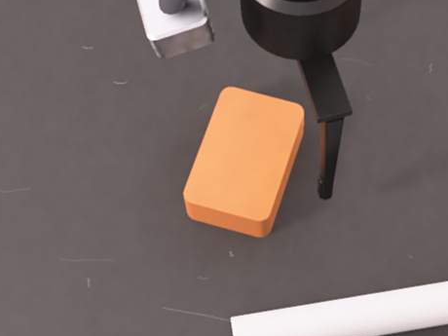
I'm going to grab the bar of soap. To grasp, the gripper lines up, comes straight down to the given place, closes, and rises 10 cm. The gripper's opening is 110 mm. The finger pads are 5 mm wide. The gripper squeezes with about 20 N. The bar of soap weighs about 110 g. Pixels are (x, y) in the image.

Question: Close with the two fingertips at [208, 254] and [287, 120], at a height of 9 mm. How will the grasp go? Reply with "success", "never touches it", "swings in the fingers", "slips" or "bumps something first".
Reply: bumps something first
